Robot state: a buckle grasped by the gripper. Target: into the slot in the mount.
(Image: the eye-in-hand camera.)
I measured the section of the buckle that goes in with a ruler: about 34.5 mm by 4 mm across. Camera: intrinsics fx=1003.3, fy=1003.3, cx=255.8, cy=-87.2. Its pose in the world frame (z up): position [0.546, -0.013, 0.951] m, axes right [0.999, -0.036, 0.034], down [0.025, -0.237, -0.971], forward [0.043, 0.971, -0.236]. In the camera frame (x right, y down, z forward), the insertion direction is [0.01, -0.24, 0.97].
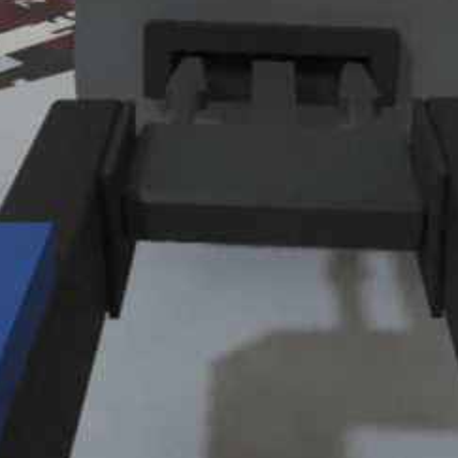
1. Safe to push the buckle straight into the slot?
Yes. It's lined up and straight, so push it straight in.

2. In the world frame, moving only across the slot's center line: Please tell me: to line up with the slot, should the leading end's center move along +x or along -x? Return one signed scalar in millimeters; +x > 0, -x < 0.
0

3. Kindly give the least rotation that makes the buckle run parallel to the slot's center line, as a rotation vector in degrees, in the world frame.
[0, 0, 0]

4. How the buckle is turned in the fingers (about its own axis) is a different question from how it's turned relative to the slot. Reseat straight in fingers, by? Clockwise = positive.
-2.7°

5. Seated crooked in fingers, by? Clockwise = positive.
+2.7°

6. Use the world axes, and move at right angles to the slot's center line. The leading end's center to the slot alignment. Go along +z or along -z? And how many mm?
0 mm

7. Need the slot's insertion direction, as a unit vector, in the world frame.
[0.04, 1.00, 0.00]

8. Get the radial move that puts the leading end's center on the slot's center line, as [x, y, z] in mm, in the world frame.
[-0.3, 0.0, -0.1]

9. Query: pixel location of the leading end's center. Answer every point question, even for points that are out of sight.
(272, 71)

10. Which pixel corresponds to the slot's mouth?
(271, 66)

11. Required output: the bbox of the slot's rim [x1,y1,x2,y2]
[169, 49, 373, 82]

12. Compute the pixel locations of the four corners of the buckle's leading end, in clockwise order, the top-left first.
(182, 57), (364, 63), (362, 85), (182, 79)

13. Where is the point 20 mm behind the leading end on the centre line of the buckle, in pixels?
(273, 122)

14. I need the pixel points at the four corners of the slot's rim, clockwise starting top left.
(169, 49), (373, 57), (371, 82), (169, 75)

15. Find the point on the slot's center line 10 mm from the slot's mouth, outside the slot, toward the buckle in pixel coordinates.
(271, 89)

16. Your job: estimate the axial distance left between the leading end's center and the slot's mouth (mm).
3

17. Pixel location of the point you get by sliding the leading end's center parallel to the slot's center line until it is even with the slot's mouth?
(272, 65)

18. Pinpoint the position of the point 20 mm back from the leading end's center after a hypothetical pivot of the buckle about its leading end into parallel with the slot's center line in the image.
(273, 122)
